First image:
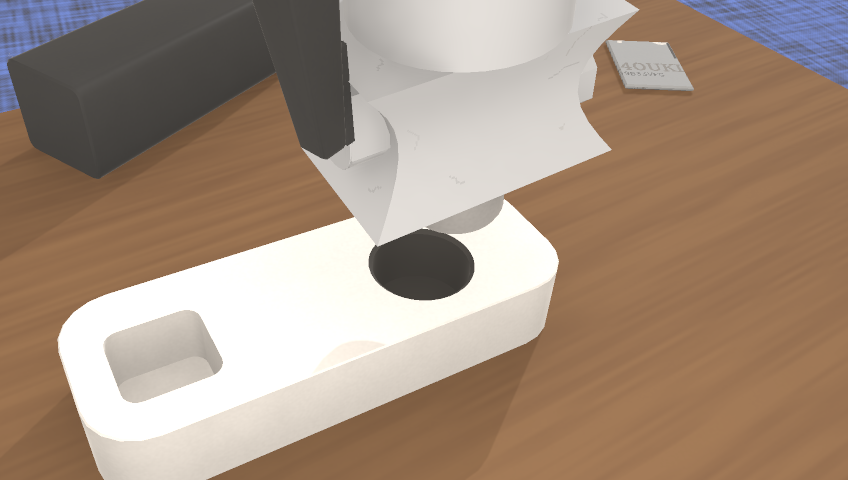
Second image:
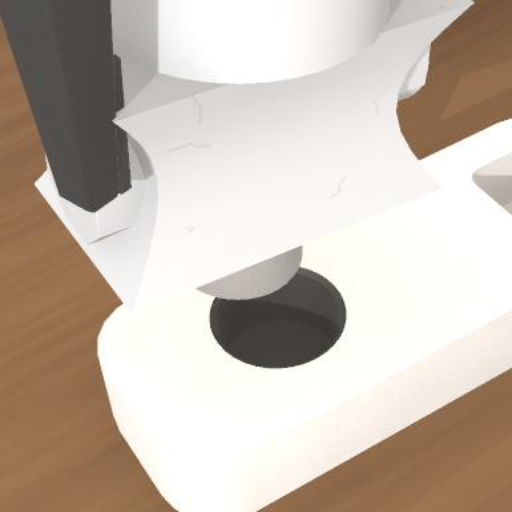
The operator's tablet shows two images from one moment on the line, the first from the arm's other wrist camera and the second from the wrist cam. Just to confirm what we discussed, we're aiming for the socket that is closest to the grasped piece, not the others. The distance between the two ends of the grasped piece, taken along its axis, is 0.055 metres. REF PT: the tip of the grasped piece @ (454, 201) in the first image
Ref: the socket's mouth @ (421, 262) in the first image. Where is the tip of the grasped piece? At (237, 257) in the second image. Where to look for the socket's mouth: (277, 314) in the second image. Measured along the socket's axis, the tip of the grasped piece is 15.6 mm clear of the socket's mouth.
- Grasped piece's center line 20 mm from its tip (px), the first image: (456, 120)
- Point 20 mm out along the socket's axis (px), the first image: (427, 187)
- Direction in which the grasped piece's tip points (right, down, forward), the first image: [0.01, 0.71, 0.71]
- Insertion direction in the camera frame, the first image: [-0.06, 0.76, 0.65]
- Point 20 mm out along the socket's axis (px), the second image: (272, 227)
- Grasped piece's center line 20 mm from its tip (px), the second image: (237, 149)
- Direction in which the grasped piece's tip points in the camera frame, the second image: [0.01, 0.71, 0.71]
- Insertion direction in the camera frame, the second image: [0.08, 0.65, 0.75]
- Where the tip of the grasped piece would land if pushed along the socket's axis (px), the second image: (243, 323)
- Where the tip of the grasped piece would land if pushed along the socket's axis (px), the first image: (447, 259)

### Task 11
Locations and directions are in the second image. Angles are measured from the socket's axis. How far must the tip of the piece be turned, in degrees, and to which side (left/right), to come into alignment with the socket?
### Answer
4.0 degrees, right

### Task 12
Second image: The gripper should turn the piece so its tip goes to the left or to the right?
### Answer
So the tip goes to the right.

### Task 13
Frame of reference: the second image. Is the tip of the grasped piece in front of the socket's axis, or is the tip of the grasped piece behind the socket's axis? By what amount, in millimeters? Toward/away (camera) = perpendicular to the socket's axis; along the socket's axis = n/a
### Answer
1 mm in front

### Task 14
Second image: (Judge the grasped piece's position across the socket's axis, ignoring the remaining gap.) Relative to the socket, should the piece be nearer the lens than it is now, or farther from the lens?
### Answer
Farther

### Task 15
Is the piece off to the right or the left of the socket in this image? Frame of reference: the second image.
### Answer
The left

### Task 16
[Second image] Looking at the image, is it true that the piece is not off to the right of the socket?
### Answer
Yes
